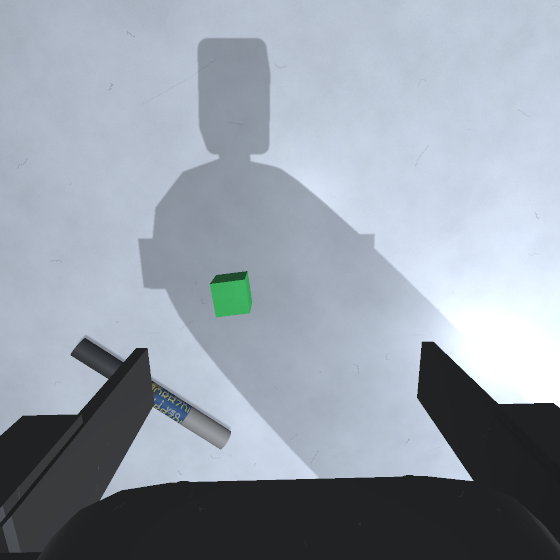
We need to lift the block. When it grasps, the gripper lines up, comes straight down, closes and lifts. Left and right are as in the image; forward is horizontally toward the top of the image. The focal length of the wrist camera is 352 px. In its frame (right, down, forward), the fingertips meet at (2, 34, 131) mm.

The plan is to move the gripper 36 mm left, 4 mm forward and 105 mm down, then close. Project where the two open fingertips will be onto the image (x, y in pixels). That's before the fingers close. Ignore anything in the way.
(151, 288) and (302, 284)

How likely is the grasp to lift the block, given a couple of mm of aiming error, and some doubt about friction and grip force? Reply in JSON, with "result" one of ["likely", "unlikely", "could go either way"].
{"result": "unlikely"}

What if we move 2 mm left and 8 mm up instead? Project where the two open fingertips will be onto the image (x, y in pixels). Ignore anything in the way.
(137, 387) and (420, 380)

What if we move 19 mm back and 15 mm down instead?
(167, 398) and (400, 392)
